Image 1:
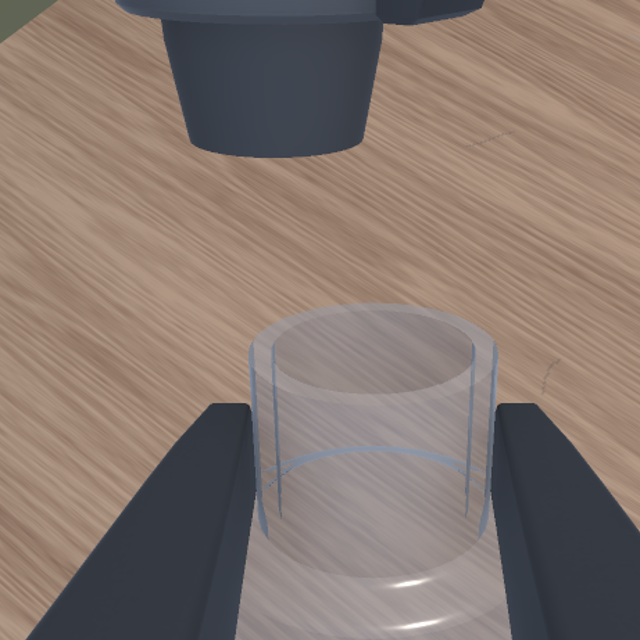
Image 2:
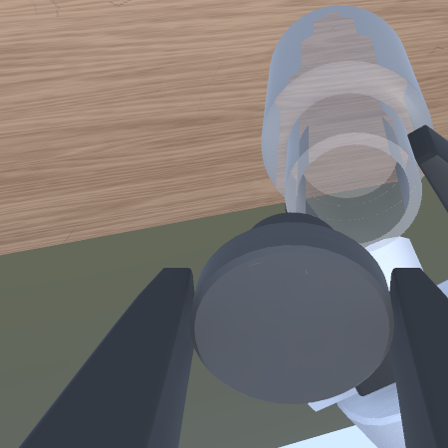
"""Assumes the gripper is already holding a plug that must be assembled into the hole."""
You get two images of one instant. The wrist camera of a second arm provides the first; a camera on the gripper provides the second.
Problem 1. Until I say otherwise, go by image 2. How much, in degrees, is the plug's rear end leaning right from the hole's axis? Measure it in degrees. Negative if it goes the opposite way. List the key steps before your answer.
Leading end at (292, 257)
20 mm back along its center line: (292, 313)
If it were straight, that would be at (290, 313)
The difference has a component of 1.4 px right
At about 5.05 px/mm, that's 1.4 / 5.05 = 0.3 mm
Its rear end leans asin(0.3 / 20) = 1° that way, so its leading end points left
Final answer: 1
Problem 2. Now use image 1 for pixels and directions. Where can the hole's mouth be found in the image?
(373, 348)
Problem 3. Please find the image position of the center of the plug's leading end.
(277, 137)
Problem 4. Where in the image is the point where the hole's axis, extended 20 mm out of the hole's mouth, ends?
(373, 209)
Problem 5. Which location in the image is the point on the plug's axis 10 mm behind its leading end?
(274, 60)
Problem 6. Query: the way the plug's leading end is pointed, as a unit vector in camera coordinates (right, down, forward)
[-0.01, 0.90, 0.44]
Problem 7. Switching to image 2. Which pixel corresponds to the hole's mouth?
(353, 196)
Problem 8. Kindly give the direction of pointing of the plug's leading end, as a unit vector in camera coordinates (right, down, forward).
[-0.01, -0.56, 0.83]
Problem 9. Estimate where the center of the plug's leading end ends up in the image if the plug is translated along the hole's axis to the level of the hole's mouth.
(293, 197)
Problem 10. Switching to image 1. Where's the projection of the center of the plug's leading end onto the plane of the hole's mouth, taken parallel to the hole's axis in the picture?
(285, 326)
